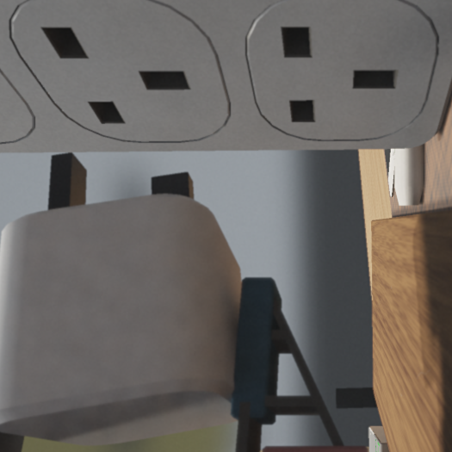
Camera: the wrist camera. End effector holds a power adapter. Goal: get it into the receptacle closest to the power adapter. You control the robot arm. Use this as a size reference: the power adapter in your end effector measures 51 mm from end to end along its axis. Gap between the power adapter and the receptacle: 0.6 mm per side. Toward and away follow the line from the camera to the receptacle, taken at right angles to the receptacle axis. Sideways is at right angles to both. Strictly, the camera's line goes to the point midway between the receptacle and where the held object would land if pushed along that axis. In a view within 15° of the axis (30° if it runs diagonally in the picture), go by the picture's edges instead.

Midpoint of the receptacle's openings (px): (131, 80)
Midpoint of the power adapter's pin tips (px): (137, 182)
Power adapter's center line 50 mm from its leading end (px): (140, 416)
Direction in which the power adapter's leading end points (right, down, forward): [-0.17, -0.90, 0.41]
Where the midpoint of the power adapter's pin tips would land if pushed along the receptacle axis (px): (150, 102)
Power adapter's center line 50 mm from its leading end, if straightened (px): (100, 420)
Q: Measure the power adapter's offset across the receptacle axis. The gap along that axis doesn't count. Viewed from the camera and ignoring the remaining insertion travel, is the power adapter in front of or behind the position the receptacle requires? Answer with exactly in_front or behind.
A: behind
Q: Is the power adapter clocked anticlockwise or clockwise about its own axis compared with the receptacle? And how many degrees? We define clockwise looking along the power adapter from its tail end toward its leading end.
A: Anticlockwise, 2°
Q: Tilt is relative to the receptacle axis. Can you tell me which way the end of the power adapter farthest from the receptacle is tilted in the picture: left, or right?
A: Right
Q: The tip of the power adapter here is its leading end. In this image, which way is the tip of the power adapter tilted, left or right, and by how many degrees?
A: Left, 7 degrees
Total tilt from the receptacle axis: 8°
